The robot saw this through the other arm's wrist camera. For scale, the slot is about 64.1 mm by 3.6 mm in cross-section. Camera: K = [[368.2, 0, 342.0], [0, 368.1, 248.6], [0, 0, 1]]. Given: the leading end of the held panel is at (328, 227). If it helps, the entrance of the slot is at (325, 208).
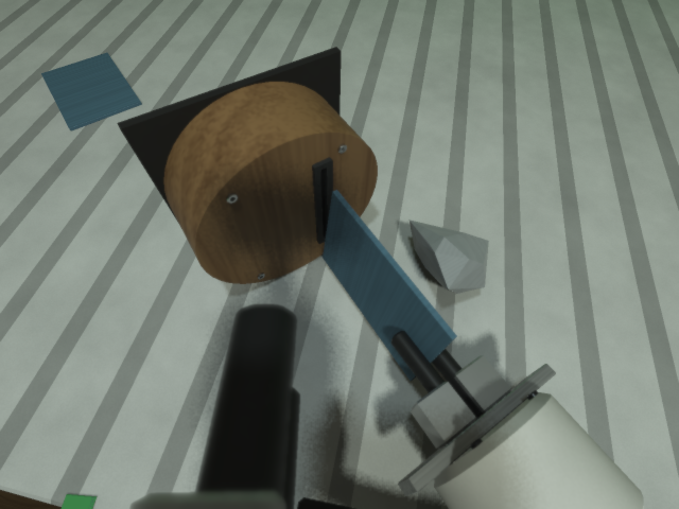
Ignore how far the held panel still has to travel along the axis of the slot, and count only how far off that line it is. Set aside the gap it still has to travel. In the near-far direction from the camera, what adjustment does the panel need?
Move it nearer the camera.
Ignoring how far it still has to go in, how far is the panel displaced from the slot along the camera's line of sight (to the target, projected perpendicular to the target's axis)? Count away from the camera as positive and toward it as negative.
+11.2 mm
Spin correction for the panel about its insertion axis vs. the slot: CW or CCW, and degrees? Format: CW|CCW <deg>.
CCW 7
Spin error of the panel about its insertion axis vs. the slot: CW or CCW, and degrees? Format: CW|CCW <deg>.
CW 7
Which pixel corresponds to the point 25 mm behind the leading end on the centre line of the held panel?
(352, 258)
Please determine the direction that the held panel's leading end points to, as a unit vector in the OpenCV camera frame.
[-0.54, -0.73, 0.42]
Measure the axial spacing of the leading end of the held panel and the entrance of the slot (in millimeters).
5.5
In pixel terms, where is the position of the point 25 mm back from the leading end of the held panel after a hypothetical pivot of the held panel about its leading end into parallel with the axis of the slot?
(352, 258)
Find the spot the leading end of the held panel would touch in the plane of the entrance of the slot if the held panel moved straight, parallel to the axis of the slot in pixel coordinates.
(324, 221)
